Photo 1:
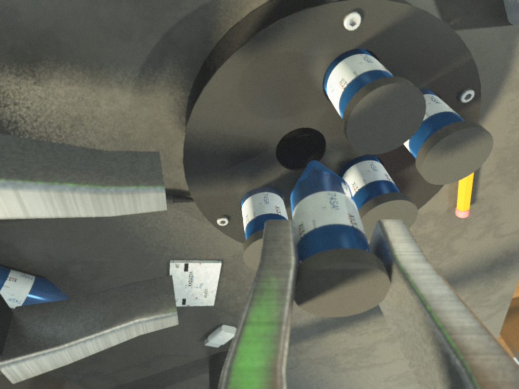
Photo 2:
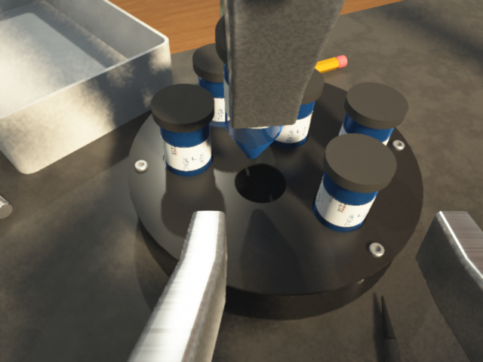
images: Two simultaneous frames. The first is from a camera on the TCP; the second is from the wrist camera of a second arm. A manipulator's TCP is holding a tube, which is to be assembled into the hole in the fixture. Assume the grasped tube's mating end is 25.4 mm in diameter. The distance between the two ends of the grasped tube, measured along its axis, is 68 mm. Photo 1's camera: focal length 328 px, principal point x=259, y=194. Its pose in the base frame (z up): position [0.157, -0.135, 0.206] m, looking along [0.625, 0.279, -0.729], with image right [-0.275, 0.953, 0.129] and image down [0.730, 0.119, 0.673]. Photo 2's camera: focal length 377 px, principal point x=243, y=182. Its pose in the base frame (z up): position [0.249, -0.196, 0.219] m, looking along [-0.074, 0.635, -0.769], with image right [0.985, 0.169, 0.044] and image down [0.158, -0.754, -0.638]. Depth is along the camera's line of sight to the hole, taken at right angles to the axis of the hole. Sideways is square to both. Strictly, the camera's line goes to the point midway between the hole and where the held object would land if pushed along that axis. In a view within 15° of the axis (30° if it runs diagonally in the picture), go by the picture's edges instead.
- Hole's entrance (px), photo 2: x=260, y=182
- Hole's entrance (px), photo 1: x=301, y=150
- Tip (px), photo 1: x=313, y=165
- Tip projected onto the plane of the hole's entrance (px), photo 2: x=249, y=181
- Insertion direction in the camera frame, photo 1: [-0.13, -0.67, 0.73]
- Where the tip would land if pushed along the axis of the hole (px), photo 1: x=303, y=140
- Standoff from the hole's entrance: 21.5 mm
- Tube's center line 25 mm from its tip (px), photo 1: x=321, y=201
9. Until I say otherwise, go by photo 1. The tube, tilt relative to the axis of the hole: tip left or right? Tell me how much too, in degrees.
6° right
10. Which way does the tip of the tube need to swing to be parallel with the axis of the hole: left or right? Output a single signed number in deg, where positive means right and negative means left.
-6
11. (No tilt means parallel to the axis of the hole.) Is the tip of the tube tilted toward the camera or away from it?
away
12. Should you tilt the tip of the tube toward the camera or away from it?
toward
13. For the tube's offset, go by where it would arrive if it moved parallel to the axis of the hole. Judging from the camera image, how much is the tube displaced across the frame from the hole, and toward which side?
2.9 mm toward the right
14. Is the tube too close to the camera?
Yes.
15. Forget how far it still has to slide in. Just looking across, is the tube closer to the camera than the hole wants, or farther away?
closer
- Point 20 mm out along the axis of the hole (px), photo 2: x=263, y=156
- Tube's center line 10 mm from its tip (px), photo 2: x=252, y=140
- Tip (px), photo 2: x=251, y=153
